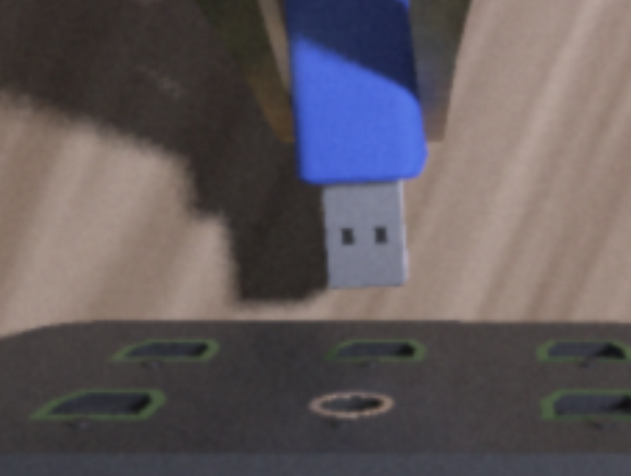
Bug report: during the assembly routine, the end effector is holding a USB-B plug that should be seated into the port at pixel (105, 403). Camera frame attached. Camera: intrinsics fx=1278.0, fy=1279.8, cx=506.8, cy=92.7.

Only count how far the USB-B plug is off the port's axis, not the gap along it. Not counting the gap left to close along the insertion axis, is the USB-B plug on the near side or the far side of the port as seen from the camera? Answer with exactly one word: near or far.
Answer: far
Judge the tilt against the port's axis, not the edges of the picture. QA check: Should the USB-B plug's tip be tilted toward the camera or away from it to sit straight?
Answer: The tip should be tilted 6° toward the camera.
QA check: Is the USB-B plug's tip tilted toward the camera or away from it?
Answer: The tip is tilted 6° away from the camera.
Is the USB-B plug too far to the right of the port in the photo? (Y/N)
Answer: Y
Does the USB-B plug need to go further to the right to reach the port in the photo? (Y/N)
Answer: N
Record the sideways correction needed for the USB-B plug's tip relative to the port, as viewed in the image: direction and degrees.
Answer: Left, 4°
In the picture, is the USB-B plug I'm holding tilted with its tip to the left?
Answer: No
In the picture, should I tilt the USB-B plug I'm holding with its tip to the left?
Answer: Yes
